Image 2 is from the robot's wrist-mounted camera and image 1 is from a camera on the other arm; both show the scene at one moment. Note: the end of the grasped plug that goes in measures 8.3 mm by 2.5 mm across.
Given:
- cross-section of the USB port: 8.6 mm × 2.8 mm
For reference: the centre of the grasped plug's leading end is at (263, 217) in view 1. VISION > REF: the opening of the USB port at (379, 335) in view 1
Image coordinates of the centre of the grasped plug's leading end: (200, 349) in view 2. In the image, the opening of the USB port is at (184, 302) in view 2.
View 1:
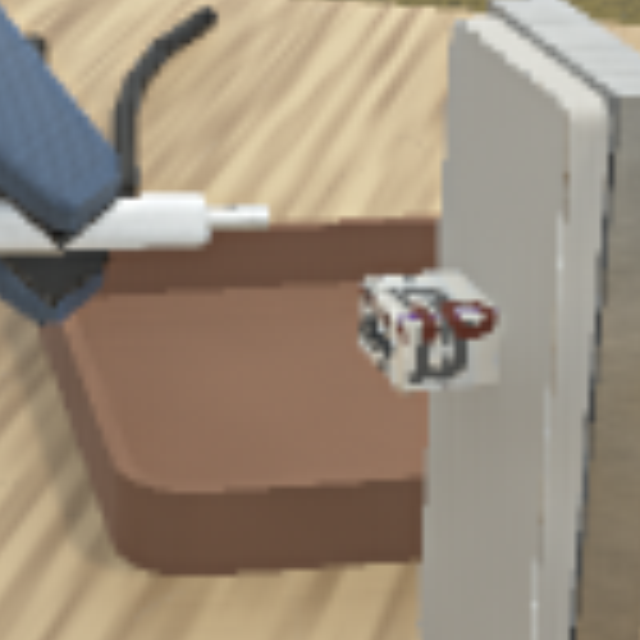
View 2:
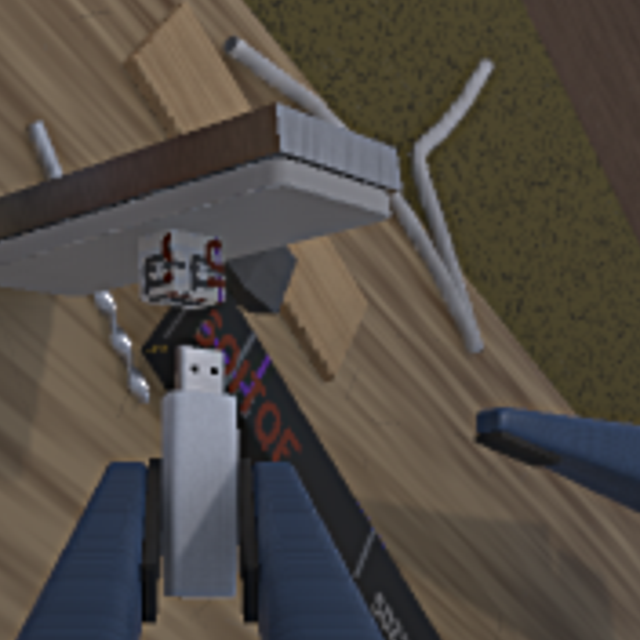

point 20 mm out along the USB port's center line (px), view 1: (198, 352)
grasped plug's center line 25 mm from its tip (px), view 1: (31, 226)
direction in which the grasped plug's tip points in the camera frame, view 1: [0.99, -0.04, 0.14]
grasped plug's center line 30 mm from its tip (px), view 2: (200, 557)
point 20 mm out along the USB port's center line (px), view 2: (192, 423)
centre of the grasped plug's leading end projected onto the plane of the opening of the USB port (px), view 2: (195, 284)
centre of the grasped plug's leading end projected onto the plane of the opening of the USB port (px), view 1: (354, 210)

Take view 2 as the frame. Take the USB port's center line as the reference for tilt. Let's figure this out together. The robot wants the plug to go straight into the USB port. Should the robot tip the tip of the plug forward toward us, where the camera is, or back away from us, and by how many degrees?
Forward toward us, 5 degrees.

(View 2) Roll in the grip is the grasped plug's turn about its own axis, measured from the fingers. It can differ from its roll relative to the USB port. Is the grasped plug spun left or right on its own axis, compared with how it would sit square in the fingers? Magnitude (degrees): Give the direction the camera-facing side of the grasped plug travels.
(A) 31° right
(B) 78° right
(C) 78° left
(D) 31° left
A

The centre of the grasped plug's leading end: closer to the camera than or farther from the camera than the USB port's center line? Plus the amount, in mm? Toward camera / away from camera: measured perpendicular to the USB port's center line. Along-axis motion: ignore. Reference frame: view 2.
closer, 14 mm

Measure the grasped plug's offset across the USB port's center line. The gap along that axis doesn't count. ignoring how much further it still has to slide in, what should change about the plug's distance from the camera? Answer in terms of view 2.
make it farther

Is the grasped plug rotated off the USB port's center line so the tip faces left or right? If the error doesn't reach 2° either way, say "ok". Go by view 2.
right

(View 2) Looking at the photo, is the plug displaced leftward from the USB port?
No

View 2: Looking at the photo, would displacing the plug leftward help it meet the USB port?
Yes

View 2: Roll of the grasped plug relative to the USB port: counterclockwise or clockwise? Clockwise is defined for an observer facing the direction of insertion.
counterclockwise
